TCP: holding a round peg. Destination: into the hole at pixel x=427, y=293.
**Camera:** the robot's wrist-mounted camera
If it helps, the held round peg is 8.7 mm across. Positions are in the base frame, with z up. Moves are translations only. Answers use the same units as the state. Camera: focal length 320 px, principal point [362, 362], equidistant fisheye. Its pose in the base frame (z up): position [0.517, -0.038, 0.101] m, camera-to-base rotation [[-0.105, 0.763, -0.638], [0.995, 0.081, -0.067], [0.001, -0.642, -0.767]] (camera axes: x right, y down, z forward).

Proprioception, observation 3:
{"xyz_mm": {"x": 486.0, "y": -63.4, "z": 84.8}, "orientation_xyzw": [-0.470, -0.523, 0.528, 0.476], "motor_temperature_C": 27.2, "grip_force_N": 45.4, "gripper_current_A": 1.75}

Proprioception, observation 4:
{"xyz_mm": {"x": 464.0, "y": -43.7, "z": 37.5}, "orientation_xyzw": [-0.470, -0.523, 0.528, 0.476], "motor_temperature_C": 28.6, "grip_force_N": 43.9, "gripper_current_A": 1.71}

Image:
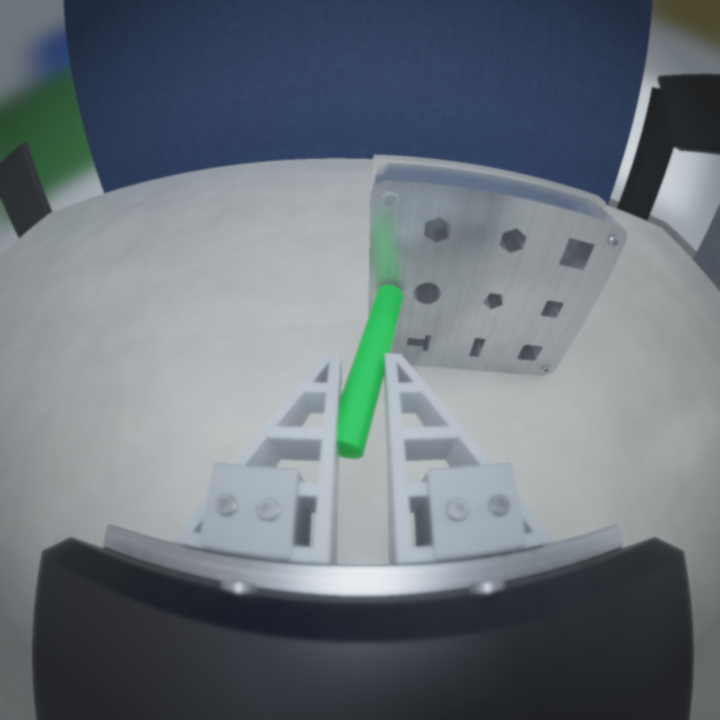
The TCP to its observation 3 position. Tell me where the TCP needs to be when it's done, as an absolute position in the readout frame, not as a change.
{"x": 486.0, "y": -63.4, "z": 84.8}
